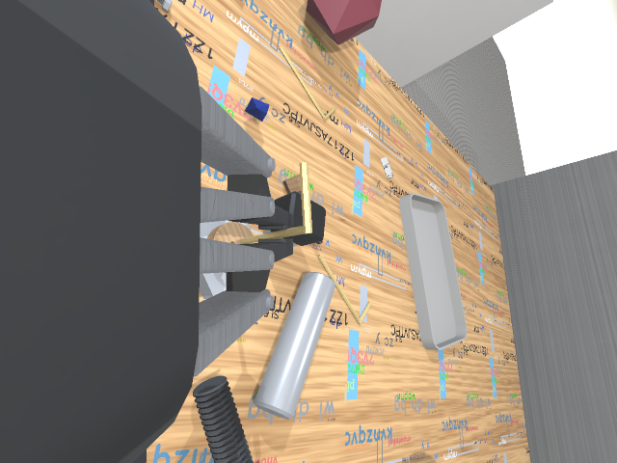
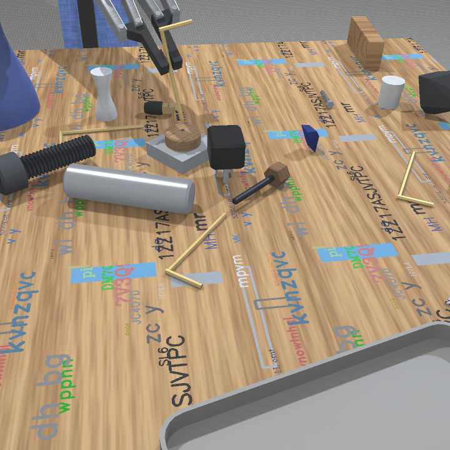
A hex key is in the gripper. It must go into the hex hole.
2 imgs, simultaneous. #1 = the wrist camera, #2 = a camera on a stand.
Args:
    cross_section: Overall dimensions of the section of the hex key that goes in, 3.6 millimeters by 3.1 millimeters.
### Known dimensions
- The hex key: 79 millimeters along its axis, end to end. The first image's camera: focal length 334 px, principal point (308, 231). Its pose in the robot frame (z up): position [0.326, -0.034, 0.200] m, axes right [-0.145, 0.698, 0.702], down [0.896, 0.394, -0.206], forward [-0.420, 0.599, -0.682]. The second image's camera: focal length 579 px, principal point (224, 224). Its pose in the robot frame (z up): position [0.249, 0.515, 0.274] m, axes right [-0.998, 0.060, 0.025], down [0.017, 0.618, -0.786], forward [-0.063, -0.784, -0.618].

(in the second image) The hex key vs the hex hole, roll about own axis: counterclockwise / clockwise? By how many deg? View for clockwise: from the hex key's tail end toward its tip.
Hard to tell from this view: probably between 31° clockwise and 13° counterclockwise. I'd look again from closer, or from another side.
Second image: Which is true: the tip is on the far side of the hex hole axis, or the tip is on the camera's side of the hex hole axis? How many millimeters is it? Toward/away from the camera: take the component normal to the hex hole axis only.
Far side, 0.1 mm
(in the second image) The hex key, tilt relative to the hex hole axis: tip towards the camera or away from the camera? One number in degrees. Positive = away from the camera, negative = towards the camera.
-11
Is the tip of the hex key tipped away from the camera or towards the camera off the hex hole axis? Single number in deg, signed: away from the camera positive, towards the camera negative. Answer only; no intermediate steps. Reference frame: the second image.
-11
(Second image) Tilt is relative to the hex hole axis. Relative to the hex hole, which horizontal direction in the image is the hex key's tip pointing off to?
Right
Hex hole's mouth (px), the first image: (233, 244)
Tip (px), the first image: (241, 241)
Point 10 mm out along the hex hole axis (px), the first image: (242, 241)
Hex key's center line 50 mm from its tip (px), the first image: (278, 234)
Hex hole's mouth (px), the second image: (182, 129)
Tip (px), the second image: (182, 120)
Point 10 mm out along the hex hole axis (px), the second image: (182, 119)
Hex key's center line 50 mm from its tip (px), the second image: (169, 63)
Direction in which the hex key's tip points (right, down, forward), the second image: [0.18, 0.87, 0.46]
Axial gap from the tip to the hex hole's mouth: 9.4 mm
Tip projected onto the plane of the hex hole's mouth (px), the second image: (182, 129)
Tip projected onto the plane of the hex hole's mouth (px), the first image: (233, 244)
